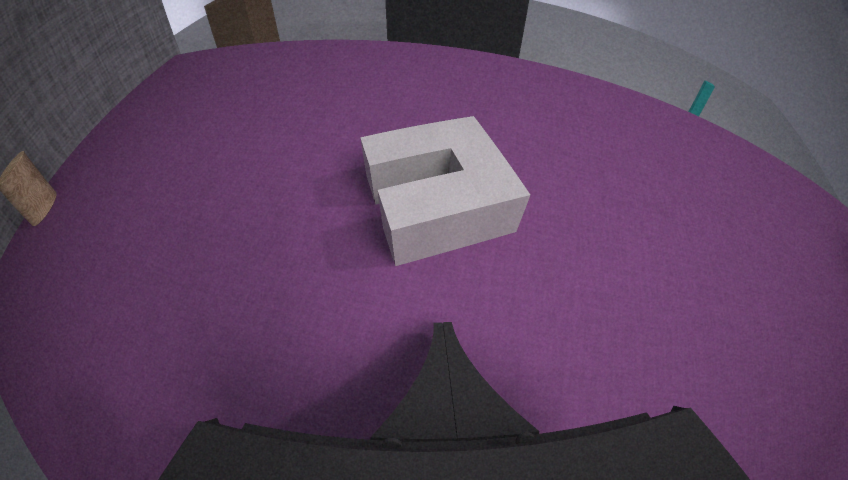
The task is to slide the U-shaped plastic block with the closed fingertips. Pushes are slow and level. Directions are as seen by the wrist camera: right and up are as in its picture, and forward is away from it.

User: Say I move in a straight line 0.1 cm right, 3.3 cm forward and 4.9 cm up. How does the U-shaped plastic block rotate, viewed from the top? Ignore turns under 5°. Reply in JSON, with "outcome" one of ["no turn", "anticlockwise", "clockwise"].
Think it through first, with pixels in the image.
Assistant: The push goes from (442, 332) to (441, 227).
In the image, it goes mostly up.
The center of mass is at (442, 182). Projected to the push's height, it's at (442, 192).
The push's line passes through the center of mass.
Pushing up, through the center of mass, slides it with almost no turn.
Answer: {"outcome": "no turn"}
